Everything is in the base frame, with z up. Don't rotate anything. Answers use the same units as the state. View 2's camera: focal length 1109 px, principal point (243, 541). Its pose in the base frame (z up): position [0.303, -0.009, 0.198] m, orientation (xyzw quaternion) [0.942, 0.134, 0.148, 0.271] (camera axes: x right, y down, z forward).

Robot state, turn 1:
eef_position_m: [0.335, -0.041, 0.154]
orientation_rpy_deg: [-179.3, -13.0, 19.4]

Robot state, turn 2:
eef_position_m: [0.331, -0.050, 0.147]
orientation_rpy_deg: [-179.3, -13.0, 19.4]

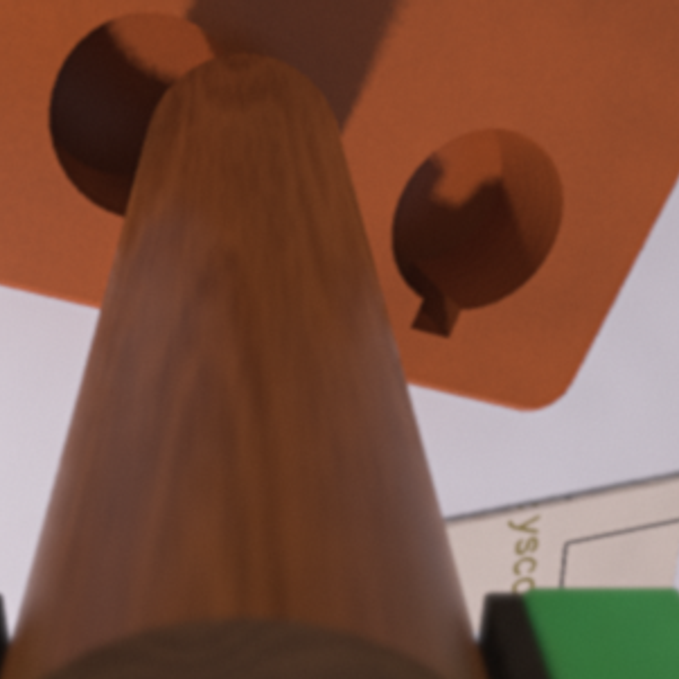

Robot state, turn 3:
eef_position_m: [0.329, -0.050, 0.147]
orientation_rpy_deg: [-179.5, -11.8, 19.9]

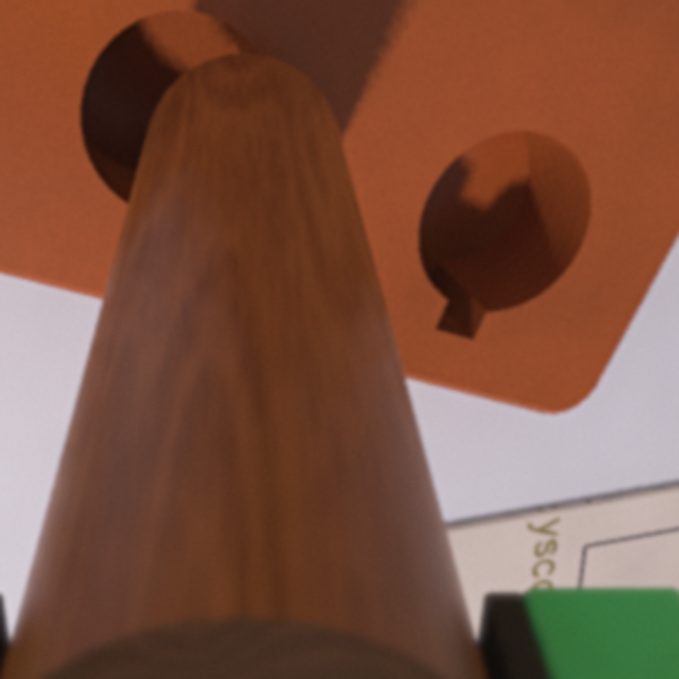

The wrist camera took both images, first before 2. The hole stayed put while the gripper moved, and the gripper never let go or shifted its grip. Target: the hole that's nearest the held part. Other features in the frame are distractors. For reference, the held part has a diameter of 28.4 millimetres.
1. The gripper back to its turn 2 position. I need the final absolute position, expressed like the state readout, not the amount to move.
[0.331, -0.050, 0.147]
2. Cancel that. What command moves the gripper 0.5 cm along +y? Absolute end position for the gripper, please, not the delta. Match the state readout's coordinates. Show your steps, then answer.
Now at [0.329, -0.050, 0.147]
Move by [0.000, 0.005, 0.000]
x: 0.329 + 0.000 = 0.329
y: -0.050 + 0.005 = -0.045
z: 0.147 + 0.000 = 0.147
Answer: [0.329, -0.045, 0.147]
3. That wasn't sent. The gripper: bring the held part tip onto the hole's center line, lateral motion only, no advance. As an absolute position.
[0.321, -0.049, 0.147]
